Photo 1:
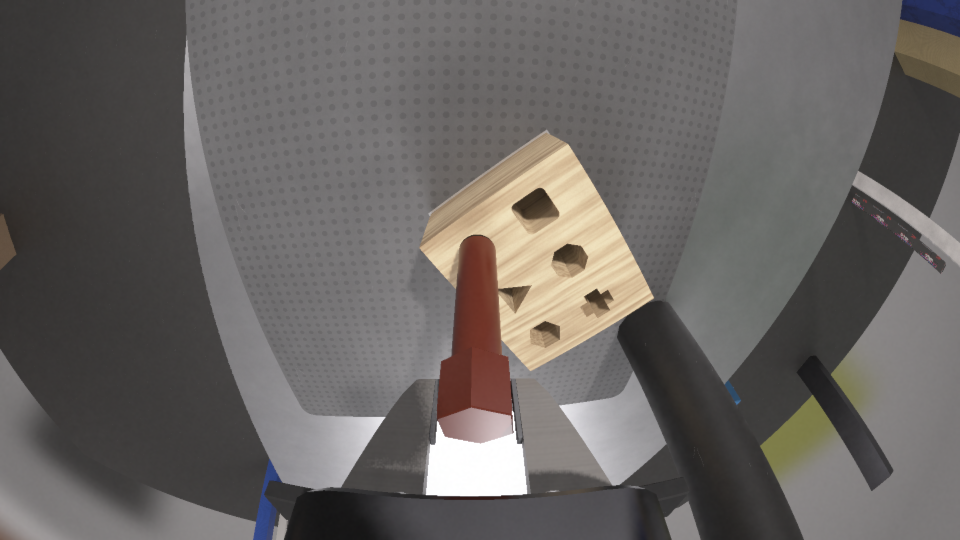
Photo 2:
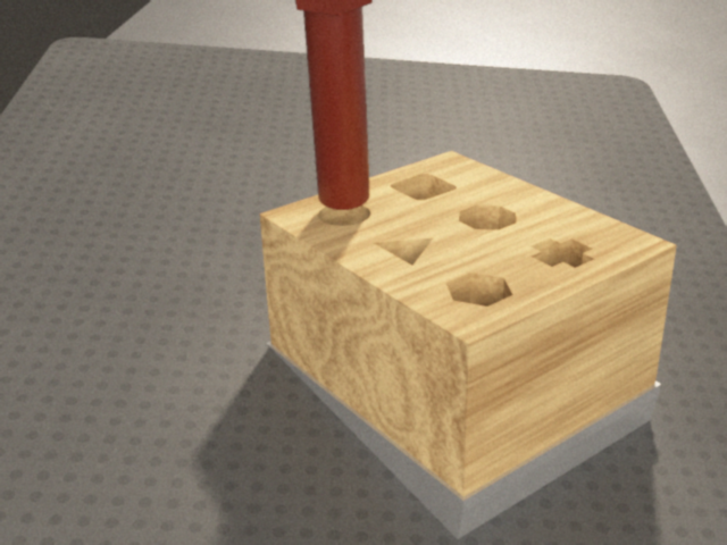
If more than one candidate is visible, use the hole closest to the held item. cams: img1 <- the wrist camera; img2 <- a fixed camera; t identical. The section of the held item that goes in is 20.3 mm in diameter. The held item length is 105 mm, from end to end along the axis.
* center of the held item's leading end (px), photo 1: (477, 251)
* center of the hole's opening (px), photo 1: (477, 251)
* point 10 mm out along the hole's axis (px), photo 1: (477, 258)
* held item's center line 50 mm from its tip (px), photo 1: (477, 315)
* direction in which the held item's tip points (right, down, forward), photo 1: [0.00, -0.61, 0.79]
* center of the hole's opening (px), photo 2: (344, 213)
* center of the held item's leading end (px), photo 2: (344, 195)
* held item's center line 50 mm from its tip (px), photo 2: (337, 79)
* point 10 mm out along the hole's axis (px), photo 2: (343, 190)
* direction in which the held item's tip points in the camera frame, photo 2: [0.04, 0.77, 0.63]
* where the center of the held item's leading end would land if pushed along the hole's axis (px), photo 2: (344, 210)
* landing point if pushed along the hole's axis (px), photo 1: (477, 246)
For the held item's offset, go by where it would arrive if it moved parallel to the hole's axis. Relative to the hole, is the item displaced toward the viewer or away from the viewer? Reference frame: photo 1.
Toward the viewer
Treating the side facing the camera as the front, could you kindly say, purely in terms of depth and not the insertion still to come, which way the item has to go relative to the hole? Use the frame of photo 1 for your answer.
Toward the back
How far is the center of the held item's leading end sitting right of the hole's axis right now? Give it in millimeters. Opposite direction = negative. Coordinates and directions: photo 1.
0.2
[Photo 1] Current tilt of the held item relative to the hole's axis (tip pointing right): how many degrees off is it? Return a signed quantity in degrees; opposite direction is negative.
1
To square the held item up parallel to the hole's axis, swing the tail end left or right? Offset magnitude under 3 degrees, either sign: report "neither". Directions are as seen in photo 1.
neither
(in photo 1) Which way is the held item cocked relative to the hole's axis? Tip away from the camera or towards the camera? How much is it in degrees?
towards, 10 degrees
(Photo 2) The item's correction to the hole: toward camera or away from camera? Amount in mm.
Toward camera, 3.0 mm.
